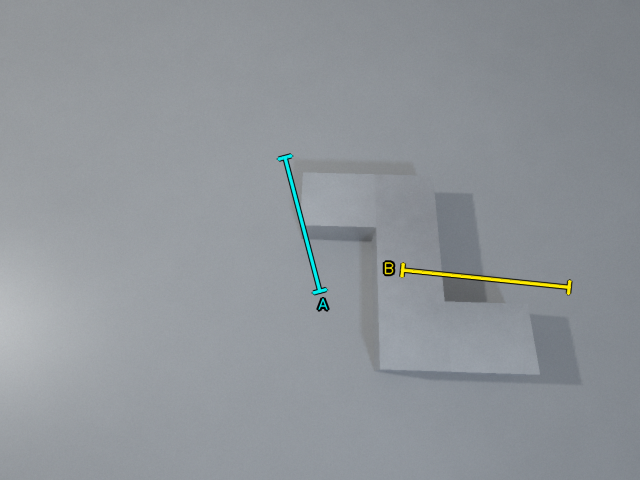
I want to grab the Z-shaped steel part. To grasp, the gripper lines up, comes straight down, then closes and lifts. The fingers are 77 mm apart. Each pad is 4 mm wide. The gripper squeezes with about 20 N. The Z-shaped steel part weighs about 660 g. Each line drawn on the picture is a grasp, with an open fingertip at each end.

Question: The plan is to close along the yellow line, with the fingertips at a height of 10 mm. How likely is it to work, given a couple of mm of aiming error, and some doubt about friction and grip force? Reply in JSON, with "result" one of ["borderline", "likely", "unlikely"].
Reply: {"result": "unlikely"}
